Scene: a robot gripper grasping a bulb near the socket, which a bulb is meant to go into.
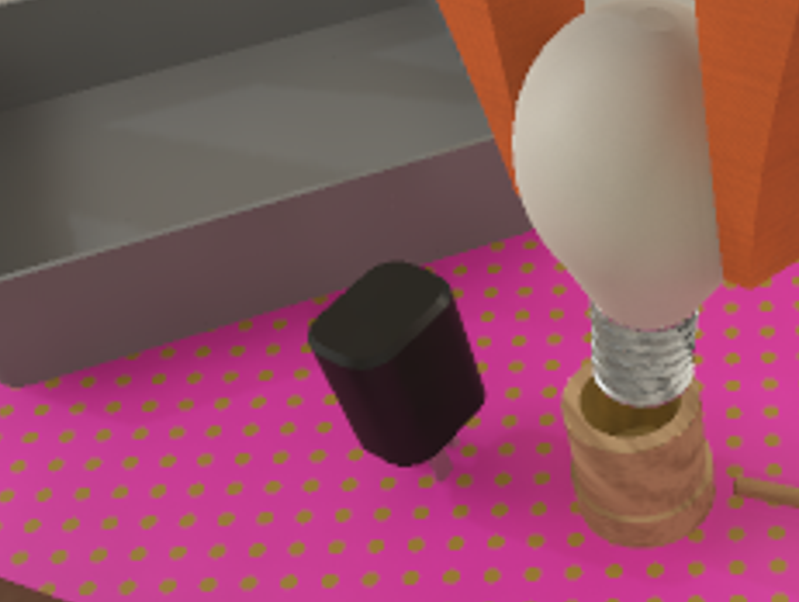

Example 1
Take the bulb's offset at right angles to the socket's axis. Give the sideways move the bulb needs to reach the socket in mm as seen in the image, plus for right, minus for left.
-4 mm
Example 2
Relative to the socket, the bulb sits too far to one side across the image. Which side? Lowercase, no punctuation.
right
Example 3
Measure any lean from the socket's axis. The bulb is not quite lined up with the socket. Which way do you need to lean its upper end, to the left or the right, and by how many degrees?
To the left, 8°
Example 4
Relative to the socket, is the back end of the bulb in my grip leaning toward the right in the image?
Yes
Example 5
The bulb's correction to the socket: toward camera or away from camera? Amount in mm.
Away from camera, 4 mm.
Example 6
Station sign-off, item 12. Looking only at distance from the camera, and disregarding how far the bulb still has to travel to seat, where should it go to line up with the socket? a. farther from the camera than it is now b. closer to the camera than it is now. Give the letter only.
a
